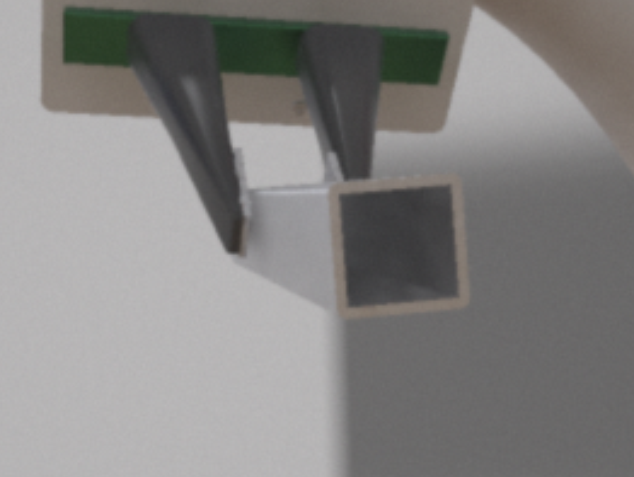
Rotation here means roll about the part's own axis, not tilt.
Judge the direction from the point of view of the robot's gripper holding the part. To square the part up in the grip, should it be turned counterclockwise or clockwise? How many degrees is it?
Counterclockwise, 8 degrees
